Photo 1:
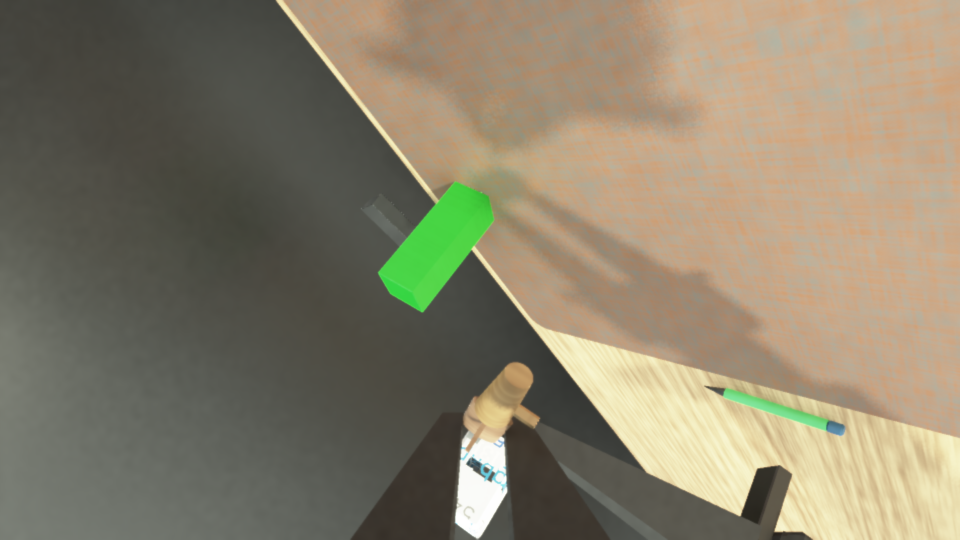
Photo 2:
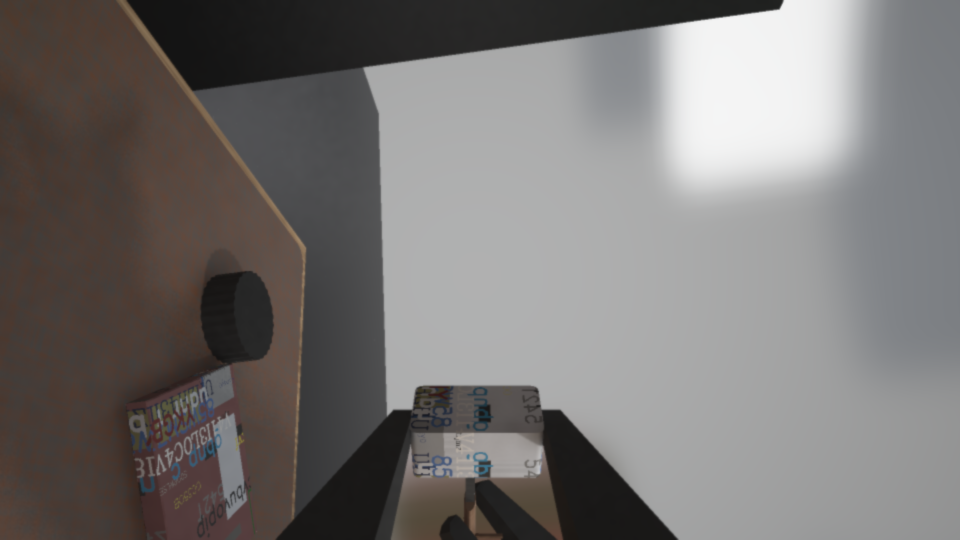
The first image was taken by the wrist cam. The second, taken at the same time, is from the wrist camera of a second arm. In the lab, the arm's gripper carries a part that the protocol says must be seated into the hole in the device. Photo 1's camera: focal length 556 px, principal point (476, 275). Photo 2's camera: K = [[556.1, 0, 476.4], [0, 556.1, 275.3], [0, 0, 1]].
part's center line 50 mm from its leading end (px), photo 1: (516, 378)
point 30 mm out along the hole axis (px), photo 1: (472, 428)
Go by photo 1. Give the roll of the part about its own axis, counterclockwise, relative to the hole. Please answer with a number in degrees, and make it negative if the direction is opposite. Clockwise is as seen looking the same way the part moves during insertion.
+1
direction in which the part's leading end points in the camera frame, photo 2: [0.02, -0.95, -0.30]
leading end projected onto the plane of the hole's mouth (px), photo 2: (470, 443)
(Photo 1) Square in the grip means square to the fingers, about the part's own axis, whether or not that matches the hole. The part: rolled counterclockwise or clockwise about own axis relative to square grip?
clockwise
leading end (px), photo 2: (470, 474)
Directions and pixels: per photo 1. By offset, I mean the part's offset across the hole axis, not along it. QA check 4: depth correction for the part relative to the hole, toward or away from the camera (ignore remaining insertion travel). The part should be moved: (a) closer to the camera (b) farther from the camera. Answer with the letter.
a
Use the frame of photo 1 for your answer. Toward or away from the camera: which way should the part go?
Toward the camera
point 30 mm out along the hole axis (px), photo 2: (482, 524)
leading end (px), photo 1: (474, 436)
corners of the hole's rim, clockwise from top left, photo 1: (470, 455), (482, 462), (476, 471), (465, 464)
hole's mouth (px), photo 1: (473, 463)
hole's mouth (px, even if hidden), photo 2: (482, 449)
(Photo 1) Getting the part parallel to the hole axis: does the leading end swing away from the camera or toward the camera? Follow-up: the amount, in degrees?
toward, 6°
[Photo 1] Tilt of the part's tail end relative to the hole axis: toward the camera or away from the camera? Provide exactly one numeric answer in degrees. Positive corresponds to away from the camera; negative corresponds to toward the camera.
-6
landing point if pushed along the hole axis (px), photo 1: (474, 449)
